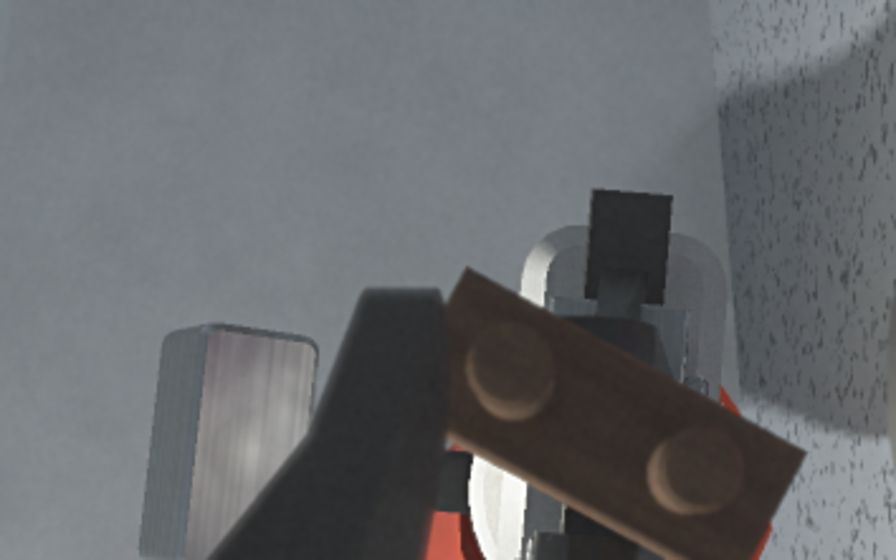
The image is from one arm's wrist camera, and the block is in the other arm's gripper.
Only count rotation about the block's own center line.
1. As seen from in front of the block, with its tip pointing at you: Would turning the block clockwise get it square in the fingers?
no
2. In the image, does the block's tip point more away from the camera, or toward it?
toward
